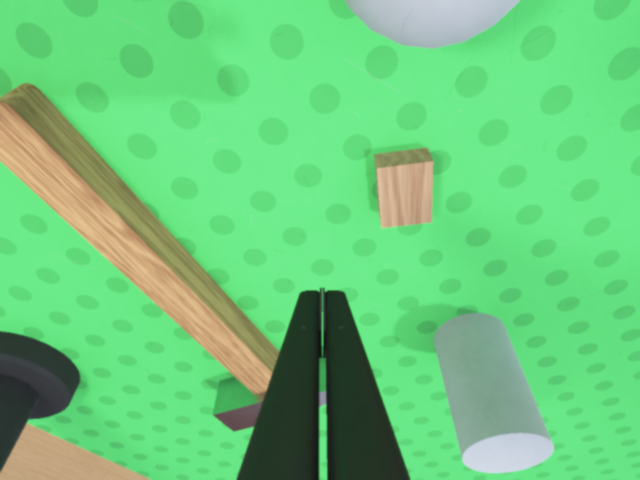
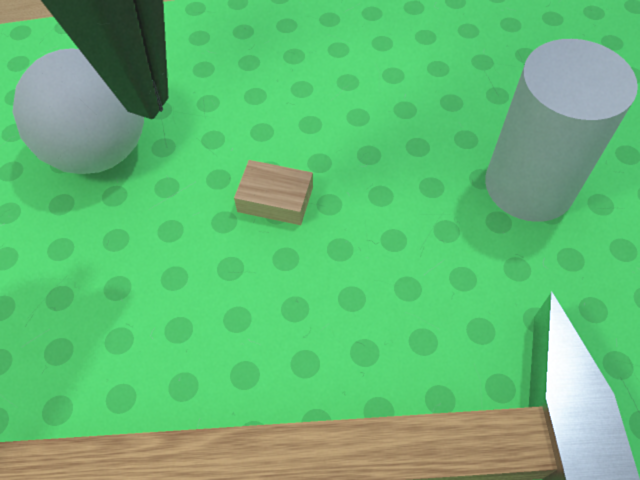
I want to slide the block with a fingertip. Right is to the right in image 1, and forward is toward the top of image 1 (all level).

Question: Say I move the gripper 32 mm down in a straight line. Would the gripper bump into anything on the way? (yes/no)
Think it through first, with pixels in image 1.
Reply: Path of the gripper's tip: [322, 301] to [321, 232]
Height above the table: 108 mm to 76 mm
Nothing is in the way.
Answer: no
